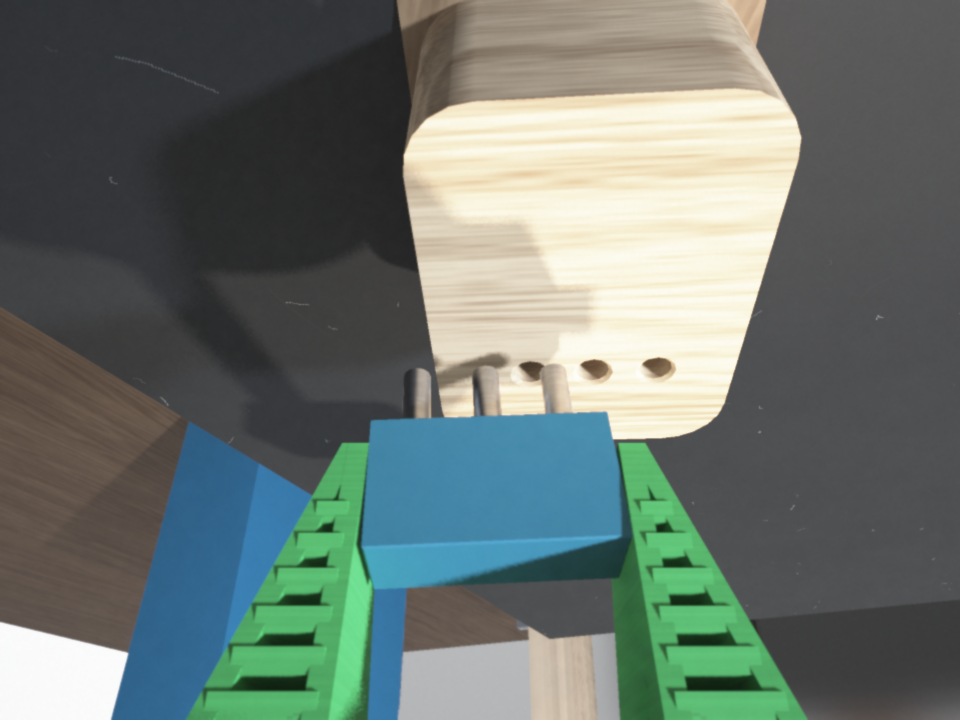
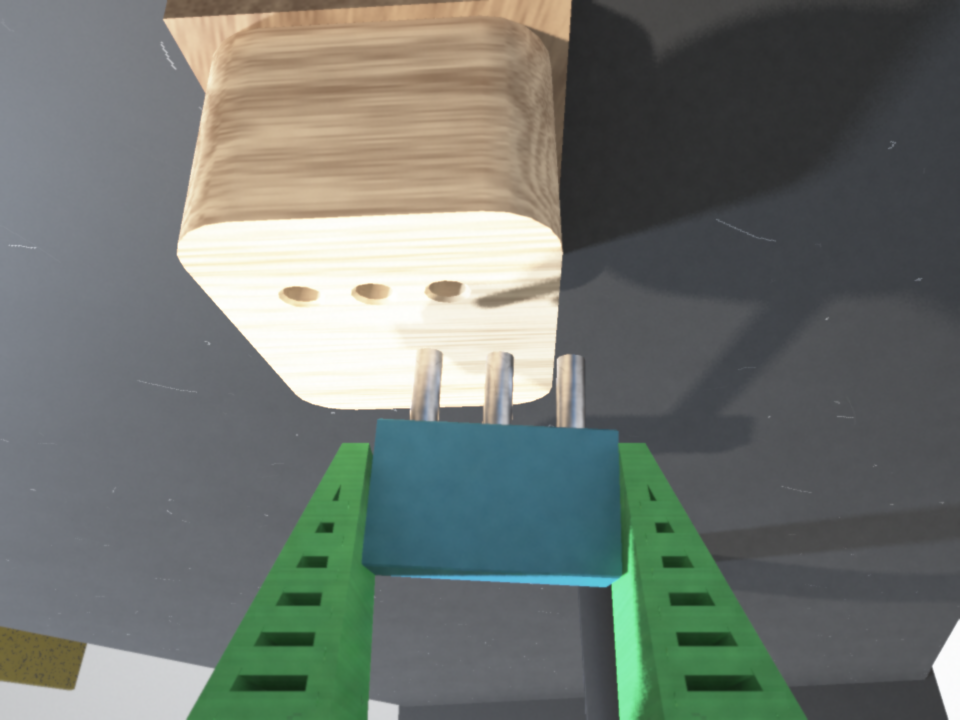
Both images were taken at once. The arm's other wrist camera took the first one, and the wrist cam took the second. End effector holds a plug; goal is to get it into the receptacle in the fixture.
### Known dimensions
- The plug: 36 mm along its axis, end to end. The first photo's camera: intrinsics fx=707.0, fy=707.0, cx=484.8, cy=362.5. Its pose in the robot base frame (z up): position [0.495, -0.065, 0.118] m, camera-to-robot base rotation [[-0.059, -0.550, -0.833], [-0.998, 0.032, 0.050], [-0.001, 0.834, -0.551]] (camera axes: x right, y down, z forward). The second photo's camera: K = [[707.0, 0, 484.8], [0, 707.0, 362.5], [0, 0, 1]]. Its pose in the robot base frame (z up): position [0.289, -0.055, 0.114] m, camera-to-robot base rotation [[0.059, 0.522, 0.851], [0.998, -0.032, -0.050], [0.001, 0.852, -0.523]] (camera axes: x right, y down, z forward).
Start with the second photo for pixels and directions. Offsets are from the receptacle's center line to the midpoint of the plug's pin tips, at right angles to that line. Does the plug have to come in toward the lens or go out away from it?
in

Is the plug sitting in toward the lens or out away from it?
out

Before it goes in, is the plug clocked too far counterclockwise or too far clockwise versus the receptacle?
clockwise

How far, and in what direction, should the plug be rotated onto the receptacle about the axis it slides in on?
3 degrees counterclockwise

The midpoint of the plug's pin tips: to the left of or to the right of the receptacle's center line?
Right

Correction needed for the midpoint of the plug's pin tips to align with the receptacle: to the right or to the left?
Left

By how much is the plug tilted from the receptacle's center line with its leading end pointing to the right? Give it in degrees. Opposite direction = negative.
3

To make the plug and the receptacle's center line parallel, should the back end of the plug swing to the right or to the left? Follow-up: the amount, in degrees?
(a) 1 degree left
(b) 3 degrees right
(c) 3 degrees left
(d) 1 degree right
b
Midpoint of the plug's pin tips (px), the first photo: [485, 374]
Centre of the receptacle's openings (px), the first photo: [592, 372]
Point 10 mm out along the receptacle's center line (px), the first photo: [597, 413]
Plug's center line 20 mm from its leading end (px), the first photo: [491, 470]
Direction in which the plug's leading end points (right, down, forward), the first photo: [-0.05, -0.74, 0.67]
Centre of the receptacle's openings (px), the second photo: [374, 294]
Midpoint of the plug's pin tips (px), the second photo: [500, 356]
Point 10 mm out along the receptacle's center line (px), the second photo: [371, 350]
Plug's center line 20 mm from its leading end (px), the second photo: [495, 472]
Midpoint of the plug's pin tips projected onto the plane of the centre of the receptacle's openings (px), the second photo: [499, 315]
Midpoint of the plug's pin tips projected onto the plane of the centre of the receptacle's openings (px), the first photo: [485, 342]

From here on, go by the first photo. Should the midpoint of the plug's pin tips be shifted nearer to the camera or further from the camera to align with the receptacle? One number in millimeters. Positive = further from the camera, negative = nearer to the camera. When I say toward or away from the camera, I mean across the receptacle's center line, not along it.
10

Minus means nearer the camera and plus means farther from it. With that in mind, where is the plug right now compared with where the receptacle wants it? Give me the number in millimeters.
-10 mm
